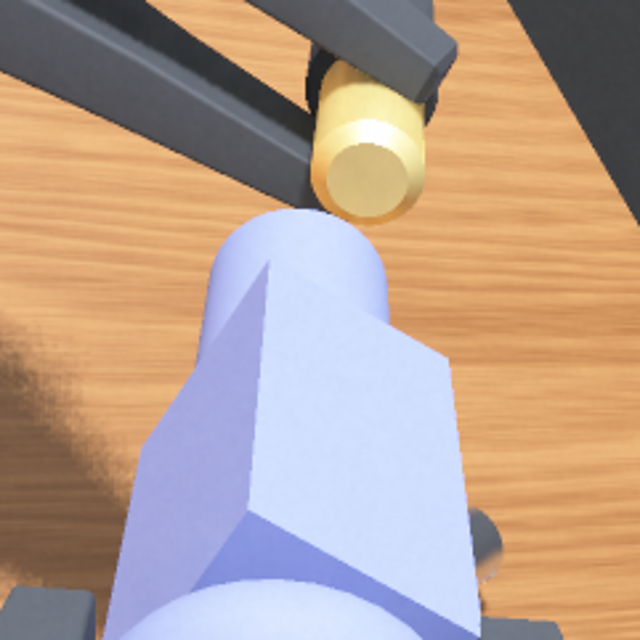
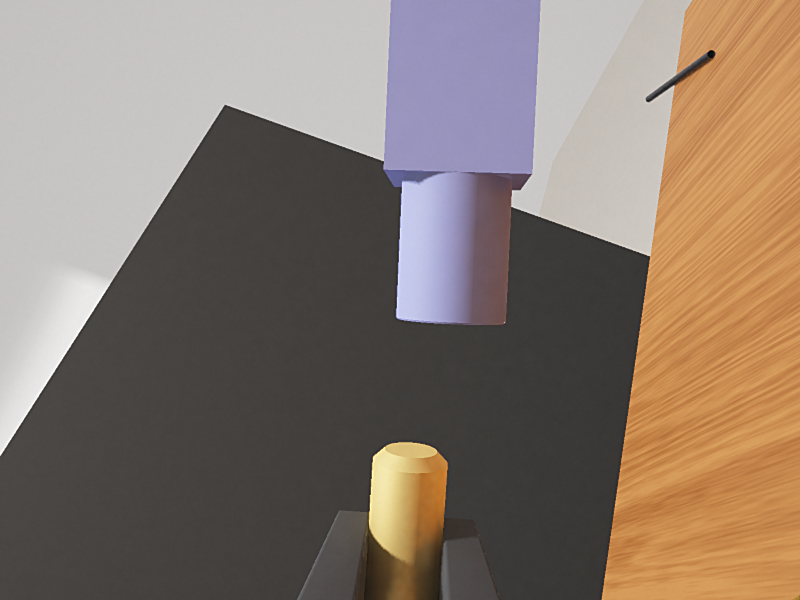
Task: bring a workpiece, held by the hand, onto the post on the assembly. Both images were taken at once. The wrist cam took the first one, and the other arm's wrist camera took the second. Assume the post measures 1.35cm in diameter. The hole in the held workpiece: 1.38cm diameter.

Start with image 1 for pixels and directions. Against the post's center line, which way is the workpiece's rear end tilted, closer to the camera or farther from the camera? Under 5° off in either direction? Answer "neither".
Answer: neither
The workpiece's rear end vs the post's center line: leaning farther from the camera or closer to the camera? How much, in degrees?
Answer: 0.4° closer
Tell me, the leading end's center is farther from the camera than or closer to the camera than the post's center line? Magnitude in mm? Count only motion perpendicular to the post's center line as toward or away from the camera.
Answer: 2.9 mm farther
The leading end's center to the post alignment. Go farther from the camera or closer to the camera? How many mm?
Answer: 2.9 mm closer
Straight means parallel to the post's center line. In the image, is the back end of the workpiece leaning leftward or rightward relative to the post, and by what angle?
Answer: Rightward, 2.0°
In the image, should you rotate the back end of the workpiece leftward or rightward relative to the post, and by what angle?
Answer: Leftward, 2.0°
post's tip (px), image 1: (367, 180)
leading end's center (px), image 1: (297, 289)
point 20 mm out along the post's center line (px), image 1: (363, 253)
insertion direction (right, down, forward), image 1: [0.10, -0.32, 0.94]
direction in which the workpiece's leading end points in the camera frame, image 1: [0.07, -0.32, 0.95]
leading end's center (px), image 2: (450, 320)
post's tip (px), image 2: (410, 449)
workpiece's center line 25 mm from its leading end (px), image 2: (457, 173)
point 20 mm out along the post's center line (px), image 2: (418, 339)
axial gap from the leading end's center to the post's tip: 24.1 mm
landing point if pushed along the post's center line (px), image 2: (441, 460)
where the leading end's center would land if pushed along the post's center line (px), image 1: (309, 197)
